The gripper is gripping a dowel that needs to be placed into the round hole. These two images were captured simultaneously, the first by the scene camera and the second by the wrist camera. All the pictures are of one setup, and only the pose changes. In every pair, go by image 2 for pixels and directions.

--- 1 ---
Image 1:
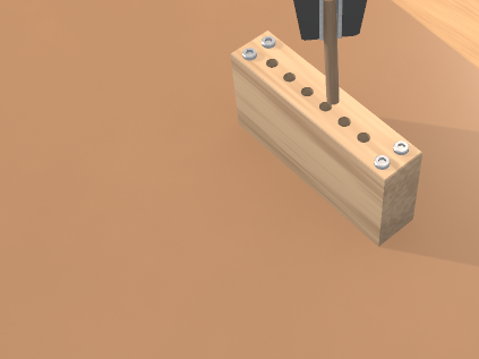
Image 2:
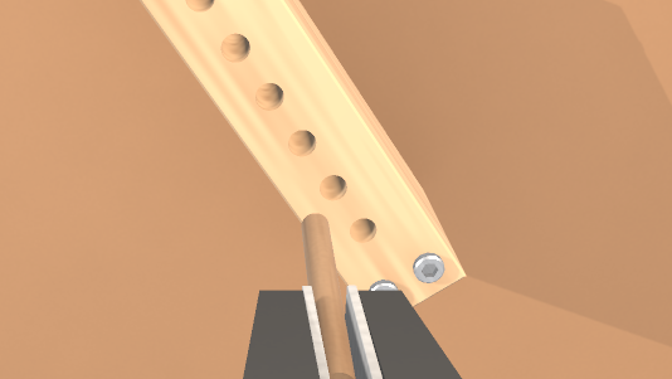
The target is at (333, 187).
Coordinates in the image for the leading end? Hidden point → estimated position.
(315, 225)
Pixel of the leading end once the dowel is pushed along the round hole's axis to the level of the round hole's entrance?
(307, 193)

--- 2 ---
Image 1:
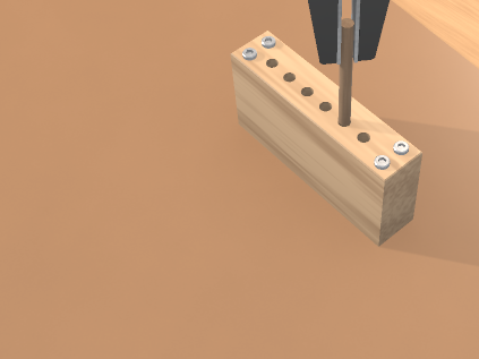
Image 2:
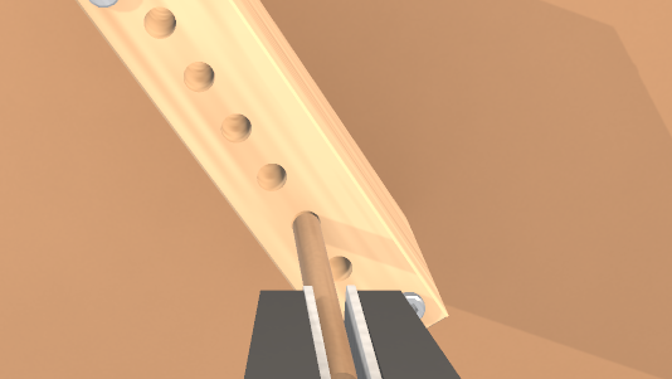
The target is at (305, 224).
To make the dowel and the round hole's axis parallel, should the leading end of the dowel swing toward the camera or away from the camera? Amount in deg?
0 degrees
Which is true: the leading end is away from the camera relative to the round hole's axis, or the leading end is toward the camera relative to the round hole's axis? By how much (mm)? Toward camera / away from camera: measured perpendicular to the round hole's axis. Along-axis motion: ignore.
0 mm
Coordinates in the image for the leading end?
(306, 225)
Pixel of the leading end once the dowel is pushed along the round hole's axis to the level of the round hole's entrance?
(305, 224)

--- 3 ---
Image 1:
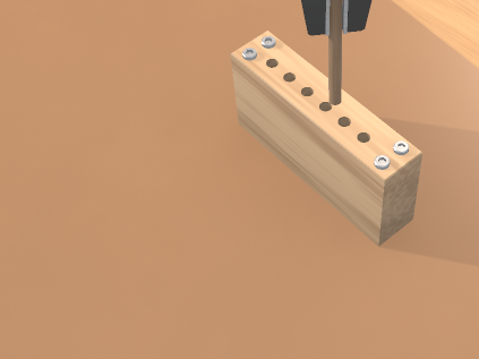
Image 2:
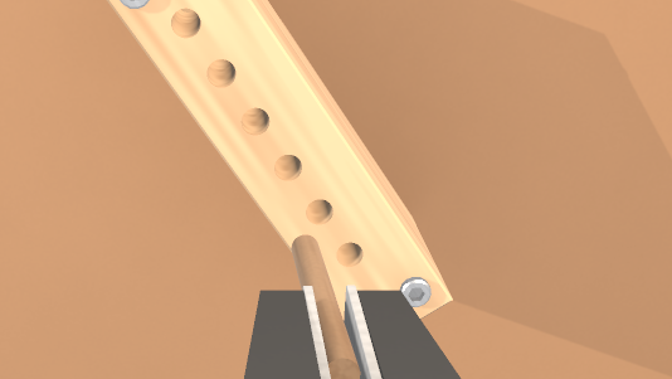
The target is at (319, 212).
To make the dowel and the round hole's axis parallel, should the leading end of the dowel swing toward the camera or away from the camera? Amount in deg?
Toward, 5 degrees
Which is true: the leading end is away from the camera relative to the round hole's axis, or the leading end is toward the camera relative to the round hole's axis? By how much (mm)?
0 mm
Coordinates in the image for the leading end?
(305, 247)
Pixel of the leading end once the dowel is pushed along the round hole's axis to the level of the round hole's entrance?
(298, 217)

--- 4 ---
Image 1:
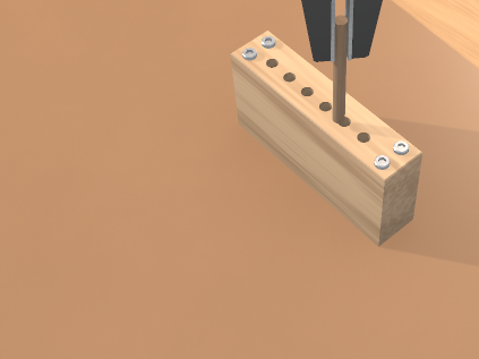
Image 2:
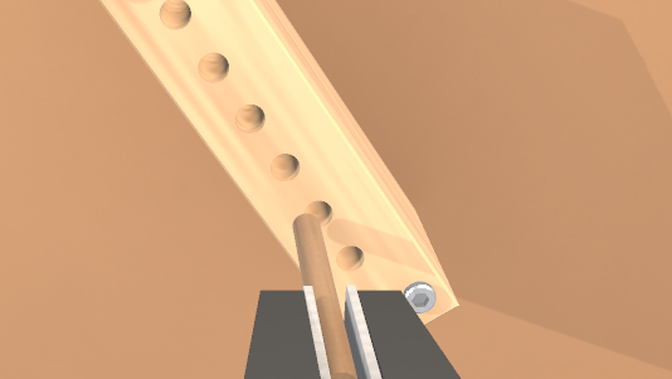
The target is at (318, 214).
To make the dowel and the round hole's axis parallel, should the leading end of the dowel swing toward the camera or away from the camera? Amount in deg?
0 degrees
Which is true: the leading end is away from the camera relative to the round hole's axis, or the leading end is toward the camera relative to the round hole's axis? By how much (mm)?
0 mm
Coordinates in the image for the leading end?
(306, 225)
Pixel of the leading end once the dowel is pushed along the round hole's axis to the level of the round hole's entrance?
(304, 218)
